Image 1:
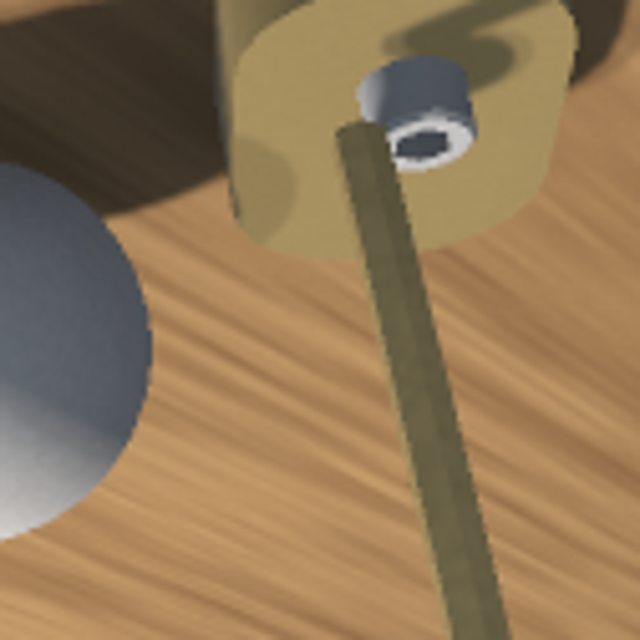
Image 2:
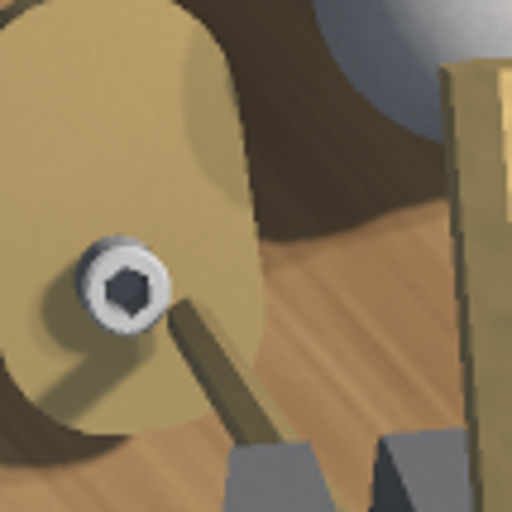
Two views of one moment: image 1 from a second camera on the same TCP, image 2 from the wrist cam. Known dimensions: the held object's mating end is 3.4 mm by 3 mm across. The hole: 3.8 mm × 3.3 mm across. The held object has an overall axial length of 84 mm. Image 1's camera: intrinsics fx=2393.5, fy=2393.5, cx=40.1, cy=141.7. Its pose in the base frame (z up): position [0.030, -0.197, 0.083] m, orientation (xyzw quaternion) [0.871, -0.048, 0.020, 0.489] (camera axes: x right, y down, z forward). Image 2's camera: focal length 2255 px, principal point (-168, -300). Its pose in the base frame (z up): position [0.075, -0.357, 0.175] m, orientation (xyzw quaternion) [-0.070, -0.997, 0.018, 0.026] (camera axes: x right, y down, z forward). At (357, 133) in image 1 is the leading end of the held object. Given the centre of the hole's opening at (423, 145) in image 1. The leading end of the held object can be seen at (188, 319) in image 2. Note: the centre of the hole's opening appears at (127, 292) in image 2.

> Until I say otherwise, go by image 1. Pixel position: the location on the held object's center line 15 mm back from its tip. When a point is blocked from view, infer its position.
(413, 365)
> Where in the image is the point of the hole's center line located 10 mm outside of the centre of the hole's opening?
(452, 296)
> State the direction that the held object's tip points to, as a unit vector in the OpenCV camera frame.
[-0.13, -0.84, 0.52]
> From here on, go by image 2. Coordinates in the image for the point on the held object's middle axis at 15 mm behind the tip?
(224, 375)
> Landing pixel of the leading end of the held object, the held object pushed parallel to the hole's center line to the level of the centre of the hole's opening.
(187, 318)
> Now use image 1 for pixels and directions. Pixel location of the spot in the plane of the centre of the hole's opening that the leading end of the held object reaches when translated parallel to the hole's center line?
(357, 130)
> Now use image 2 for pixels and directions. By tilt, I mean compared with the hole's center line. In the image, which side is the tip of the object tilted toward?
Right
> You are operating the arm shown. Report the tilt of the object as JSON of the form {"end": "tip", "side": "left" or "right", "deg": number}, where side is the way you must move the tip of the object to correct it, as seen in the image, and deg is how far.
{"end": "tip", "side": "left", "deg": 2.8}
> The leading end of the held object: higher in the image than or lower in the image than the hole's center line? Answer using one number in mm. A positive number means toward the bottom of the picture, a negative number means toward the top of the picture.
+1.9
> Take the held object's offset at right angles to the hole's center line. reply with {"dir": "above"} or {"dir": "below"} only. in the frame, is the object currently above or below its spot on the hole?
{"dir": "below"}
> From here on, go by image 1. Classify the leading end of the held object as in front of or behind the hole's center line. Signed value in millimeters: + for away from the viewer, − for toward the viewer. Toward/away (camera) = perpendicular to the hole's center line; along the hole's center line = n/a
-3.1
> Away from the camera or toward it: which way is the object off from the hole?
toward
